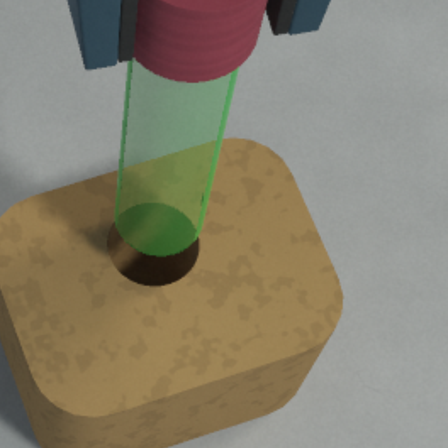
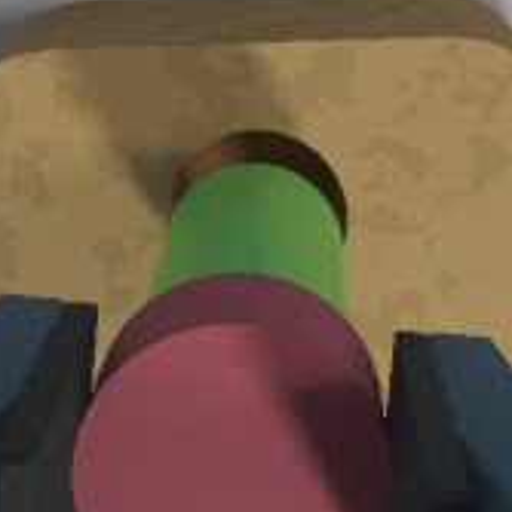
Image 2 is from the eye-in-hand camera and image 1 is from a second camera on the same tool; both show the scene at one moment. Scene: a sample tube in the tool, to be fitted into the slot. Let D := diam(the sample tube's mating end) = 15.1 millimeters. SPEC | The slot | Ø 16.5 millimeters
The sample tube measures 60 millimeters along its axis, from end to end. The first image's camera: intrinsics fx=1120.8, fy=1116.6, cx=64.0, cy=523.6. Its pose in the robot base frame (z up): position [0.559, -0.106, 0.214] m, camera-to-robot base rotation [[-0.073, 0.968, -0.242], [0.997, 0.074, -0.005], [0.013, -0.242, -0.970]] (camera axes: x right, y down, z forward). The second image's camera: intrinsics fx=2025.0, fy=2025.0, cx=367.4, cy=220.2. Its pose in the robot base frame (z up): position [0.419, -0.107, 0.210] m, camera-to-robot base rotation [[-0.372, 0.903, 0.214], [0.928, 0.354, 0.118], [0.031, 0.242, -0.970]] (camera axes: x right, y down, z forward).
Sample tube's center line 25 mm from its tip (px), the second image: (247, 322)
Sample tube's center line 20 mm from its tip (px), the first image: (169, 149)
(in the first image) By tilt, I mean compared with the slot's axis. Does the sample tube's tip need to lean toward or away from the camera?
It needs to lean away from the camera.
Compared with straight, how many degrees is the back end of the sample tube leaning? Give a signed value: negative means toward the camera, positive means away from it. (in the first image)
+2.0°
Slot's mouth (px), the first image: (153, 244)
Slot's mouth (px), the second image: (256, 219)
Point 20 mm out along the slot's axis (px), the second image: (251, 279)
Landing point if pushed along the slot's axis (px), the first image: (153, 245)
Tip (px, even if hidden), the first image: (158, 219)
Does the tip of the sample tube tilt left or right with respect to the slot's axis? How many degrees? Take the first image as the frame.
0.8° right
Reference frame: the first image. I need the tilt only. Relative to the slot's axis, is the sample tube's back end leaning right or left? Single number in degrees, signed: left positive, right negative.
0.8
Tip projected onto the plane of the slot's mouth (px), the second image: (256, 222)
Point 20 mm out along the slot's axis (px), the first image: (164, 184)
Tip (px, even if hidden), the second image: (254, 248)
